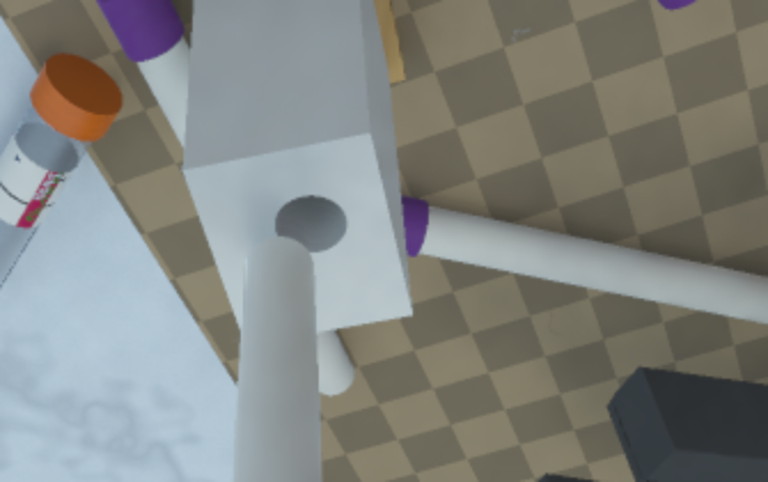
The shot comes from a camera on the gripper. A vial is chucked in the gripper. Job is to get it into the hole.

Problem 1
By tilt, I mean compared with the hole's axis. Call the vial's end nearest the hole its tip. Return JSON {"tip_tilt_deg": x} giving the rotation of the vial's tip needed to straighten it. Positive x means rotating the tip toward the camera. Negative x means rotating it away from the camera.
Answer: {"tip_tilt_deg": 16}
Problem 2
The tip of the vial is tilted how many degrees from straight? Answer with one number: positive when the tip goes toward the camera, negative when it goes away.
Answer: -16°
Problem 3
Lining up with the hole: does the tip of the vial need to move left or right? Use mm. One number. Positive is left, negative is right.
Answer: -4.5
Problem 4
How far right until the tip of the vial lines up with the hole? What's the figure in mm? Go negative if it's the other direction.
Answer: +4.5
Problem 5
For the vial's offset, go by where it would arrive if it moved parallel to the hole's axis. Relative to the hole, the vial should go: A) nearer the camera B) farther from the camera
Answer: A
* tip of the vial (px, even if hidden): (279, 265)
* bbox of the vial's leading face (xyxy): [248, 237, 310, 293]
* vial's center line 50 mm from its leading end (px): (277, 464)
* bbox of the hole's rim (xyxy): [274, 195, 347, 252]
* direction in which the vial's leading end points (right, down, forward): [-0.01, -0.54, 0.84]
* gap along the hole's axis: 6.9 mm
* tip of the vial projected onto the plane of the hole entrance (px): (279, 233)
